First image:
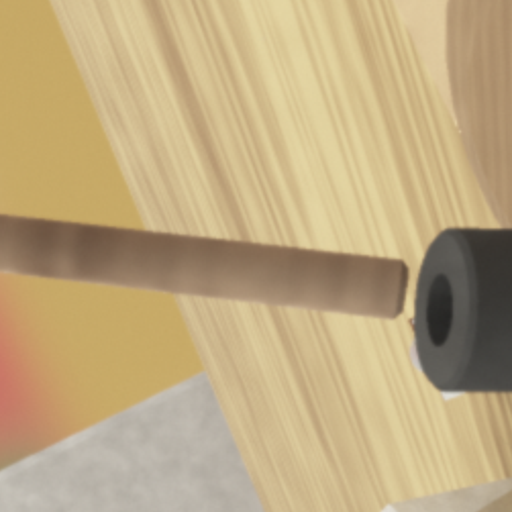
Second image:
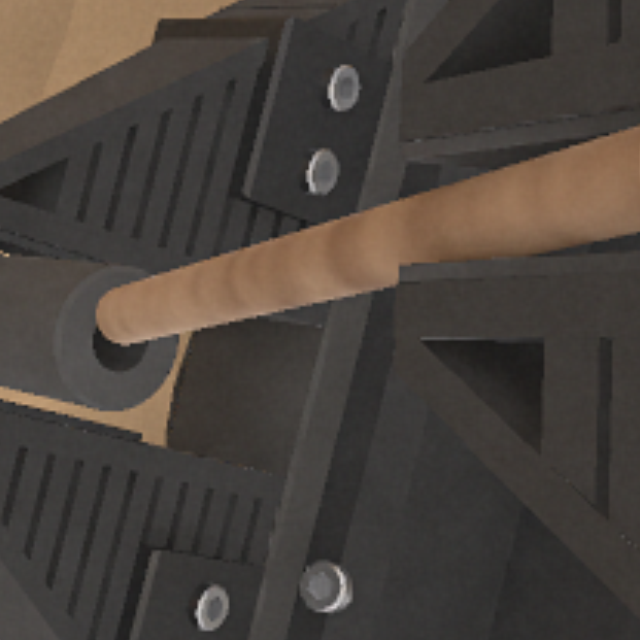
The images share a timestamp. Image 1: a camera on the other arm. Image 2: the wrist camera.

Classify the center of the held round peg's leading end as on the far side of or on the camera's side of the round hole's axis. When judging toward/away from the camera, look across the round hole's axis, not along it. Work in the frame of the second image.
Camera's side
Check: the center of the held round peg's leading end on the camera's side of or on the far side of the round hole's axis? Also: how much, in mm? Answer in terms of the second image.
1.6 mm to the camera's side
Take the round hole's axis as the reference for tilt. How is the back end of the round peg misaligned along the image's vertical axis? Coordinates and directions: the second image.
Tilted up
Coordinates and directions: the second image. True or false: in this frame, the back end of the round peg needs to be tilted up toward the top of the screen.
False
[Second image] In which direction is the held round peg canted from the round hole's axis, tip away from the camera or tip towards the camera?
Away
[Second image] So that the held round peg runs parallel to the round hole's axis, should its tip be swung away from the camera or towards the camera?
Towards
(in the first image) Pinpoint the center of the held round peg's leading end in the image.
(405, 290)
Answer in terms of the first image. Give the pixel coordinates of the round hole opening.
(439, 310)
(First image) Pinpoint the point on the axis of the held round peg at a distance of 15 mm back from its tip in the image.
(189, 265)
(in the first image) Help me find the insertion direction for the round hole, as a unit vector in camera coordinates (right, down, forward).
[0.99, 0.00, 0.10]
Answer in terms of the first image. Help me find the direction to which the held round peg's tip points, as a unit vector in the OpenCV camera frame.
[0.98, 0.14, -0.15]
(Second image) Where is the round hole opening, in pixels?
(120, 339)
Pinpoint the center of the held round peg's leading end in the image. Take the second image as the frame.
(120, 316)
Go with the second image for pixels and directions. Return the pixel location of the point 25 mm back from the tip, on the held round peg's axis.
(297, 269)
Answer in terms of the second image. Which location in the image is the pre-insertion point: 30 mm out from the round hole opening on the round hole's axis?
(443, 393)
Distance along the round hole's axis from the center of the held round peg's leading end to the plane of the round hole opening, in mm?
1.7 mm
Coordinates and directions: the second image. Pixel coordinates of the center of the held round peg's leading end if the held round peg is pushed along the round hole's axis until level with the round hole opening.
(106, 314)
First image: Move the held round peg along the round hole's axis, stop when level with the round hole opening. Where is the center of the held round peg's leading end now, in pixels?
(430, 291)
